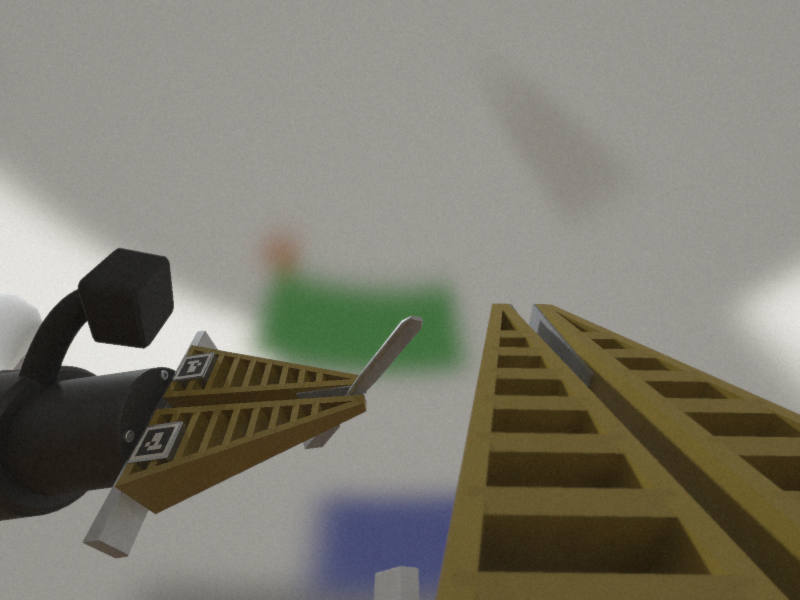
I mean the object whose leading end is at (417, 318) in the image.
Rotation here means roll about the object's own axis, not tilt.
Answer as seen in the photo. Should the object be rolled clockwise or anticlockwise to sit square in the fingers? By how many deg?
19° clockwise
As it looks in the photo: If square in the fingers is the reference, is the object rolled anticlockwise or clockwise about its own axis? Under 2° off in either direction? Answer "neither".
anticlockwise
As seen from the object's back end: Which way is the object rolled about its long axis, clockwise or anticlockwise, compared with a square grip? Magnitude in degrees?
19° clockwise
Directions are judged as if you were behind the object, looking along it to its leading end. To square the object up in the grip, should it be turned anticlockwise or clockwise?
anticlockwise
